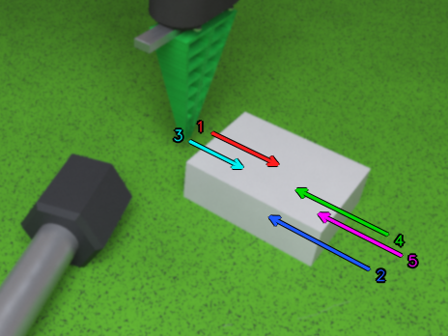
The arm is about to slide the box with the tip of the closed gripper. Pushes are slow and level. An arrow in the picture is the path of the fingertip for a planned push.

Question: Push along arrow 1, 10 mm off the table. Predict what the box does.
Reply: It slides, and turns clockwise by about 15° (seen from above).
